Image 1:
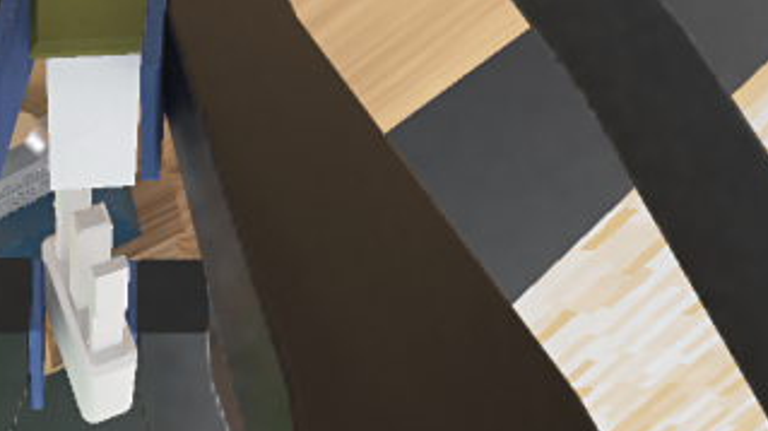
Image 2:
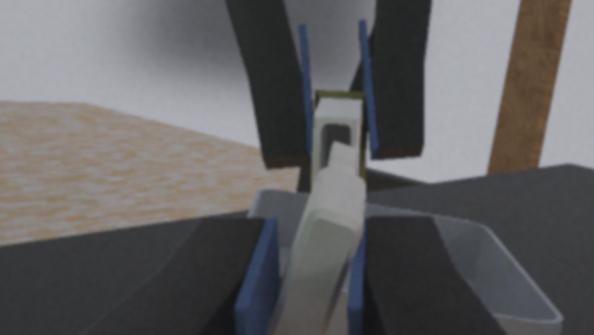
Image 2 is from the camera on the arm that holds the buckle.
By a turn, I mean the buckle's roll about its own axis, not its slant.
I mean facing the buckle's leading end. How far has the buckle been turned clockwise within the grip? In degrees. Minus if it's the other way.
-21
